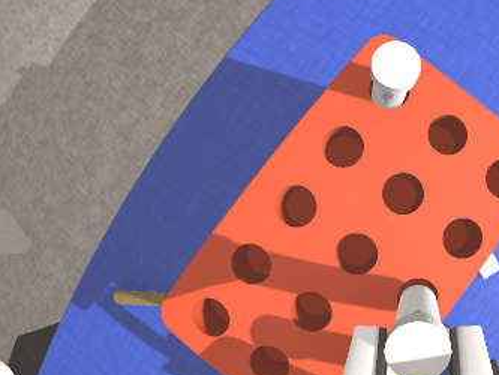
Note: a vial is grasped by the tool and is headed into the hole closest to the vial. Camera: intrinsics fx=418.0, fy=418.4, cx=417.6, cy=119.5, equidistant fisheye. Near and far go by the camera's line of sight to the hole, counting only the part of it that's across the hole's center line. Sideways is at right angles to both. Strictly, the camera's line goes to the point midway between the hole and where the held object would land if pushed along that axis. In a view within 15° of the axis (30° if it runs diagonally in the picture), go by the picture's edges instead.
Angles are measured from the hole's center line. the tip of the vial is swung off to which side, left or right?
right
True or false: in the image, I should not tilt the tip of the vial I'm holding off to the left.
False
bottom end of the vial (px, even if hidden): (418, 302)
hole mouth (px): (417, 298)
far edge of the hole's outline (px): (428, 314)
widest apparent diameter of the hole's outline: 42 px
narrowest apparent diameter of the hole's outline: 39 px
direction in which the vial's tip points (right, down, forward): [0.00, 0.20, 0.98]
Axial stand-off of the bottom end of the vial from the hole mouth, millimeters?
Unclear from this far: about 0 to 14 mm. A closer look would help.
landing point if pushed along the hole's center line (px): (415, 298)
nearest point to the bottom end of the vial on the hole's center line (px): (420, 301)
